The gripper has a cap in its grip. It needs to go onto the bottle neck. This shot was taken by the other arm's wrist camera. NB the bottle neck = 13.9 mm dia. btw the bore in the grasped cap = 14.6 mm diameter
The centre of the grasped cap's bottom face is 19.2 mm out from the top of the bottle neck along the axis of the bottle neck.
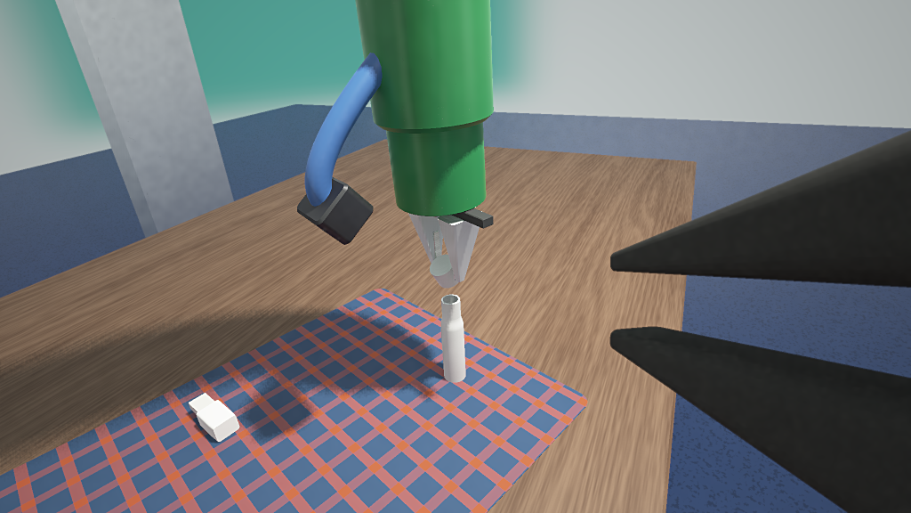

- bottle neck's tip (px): (450, 299)

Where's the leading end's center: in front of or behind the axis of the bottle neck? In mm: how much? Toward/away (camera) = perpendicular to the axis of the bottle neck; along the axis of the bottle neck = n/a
in front, 2 mm
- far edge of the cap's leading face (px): (448, 268)
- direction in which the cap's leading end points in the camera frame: [0.41, 0.61, 0.68]

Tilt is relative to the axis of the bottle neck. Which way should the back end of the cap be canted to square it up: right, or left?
It should be canted right.

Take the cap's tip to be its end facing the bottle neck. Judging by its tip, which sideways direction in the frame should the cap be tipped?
Left
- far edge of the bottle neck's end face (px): (450, 294)
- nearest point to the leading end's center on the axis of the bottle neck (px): (449, 276)
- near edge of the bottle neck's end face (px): (450, 304)
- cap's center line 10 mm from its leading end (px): (444, 269)
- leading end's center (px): (450, 277)
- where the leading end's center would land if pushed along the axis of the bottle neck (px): (451, 300)

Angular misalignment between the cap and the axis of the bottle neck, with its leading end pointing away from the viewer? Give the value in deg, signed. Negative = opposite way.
20
